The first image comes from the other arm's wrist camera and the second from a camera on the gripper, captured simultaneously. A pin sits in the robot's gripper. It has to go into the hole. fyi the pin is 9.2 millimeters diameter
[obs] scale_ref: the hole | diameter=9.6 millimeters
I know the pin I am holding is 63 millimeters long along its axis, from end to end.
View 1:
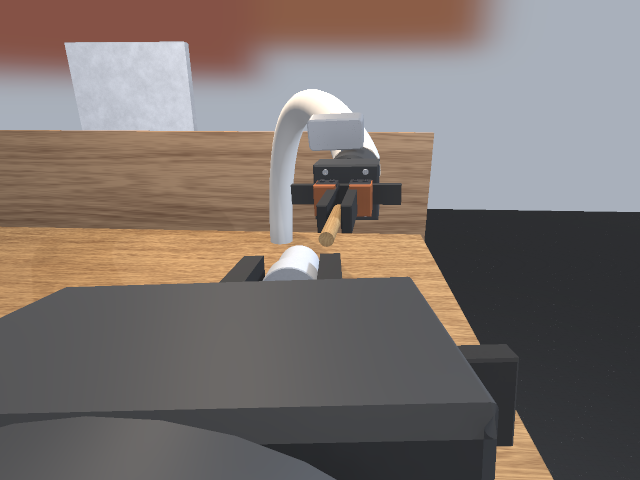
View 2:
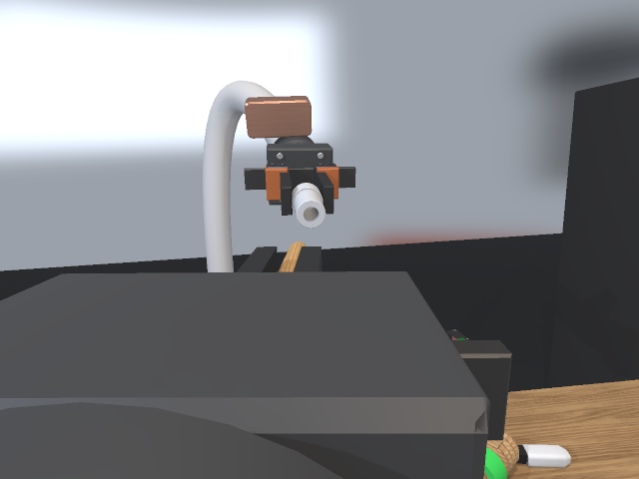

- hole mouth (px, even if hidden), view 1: (299, 265)
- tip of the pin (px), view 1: (326, 239)
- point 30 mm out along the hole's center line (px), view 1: (304, 249)
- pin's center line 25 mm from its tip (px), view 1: (332, 226)
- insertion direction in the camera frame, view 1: [-0.01, 0.20, -0.98]
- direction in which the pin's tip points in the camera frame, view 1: [-0.15, 0.34, -0.93]
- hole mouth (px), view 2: (311, 214)
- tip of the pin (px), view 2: (298, 251)
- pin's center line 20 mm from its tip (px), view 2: (294, 262)
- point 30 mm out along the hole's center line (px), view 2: (316, 230)
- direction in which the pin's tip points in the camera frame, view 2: [0.01, -0.21, 0.98]
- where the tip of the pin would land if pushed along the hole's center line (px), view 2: (293, 215)
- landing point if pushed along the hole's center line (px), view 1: (324, 264)
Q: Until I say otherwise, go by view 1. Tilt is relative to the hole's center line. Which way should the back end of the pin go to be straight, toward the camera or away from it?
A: Away from the camera, by 10°.
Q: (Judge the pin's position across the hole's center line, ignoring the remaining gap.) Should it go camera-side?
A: No.
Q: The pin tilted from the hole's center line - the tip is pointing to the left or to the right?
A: left
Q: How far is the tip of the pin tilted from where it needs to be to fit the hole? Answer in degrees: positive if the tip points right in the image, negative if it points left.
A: -6°
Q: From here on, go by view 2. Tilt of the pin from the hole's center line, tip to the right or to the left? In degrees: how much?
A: 6° right
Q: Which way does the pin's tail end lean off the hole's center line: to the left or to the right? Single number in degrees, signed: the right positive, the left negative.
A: -6
